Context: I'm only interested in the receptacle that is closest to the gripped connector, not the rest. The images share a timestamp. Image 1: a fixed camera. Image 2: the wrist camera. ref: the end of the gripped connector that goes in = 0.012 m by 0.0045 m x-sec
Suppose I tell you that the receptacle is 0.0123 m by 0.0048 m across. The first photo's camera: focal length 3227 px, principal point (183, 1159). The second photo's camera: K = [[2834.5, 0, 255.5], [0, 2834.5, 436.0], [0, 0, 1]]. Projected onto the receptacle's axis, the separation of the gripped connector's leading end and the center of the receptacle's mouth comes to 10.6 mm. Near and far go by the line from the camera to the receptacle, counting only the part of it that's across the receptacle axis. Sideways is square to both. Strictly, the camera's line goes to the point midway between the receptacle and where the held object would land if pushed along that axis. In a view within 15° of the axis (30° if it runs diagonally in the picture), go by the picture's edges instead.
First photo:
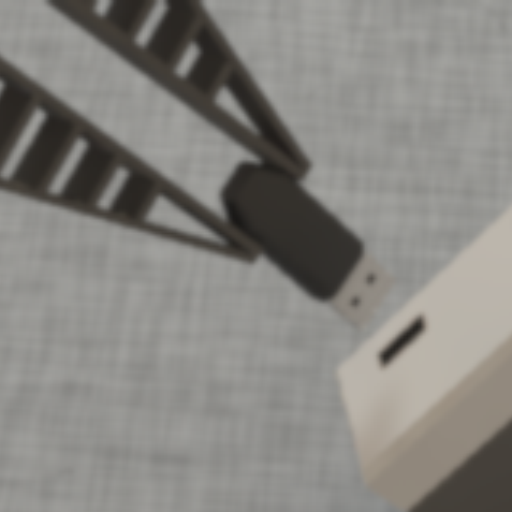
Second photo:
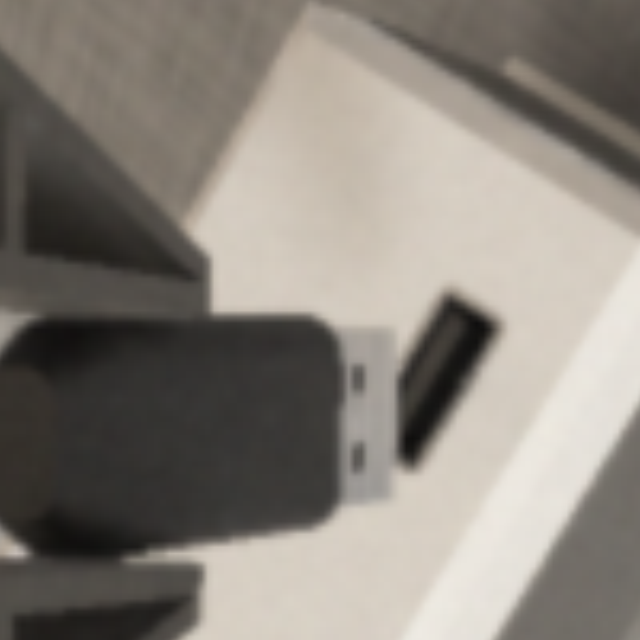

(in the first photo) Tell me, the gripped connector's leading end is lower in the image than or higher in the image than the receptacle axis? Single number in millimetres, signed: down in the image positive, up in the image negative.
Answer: -2.9

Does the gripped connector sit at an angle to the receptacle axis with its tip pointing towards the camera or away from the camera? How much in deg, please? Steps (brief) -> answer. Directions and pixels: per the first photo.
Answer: Tip at (374, 303)
30 mm back along its center line: (280, 219)
If it were straight, that would be at (266, 226)
The difference has a component of 6.4 px towards the camera
At about 2.66 px/mm, that's 6.4 / 2.66 = 2.4 mm
Its back end leans asin(2.4 / 30) = 5° that way, so its tip points away from the camera
Answer: Away, 5 degrees

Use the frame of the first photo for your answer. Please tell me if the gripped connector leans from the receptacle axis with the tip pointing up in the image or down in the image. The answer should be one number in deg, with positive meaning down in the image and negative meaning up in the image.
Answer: 5

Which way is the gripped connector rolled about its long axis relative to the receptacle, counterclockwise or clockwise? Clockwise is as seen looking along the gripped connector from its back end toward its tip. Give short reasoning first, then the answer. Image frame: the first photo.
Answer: Across its tip, its midline runs from (356, 328) to (391, 277)
Matched to the receptacle, that would run from (350, 321) to (397, 284)
So it's rolled about 31° counterclockwise
Answer: Counterclockwise
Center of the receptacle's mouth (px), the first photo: (402, 341)
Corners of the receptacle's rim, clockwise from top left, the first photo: (378, 354), (421, 314), (426, 329), (382, 369)
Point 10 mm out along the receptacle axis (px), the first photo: (367, 317)
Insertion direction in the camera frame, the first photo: [0.73, 0.33, 0.60]
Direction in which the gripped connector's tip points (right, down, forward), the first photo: [0.64, 0.36, 0.68]
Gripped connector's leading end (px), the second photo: (367, 414)
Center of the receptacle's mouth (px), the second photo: (431, 379)
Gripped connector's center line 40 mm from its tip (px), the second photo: (41, 441)
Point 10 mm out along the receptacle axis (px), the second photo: (379, 372)
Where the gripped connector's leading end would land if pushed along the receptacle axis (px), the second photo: (423, 419)
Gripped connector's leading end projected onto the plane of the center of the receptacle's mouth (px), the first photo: (410, 329)
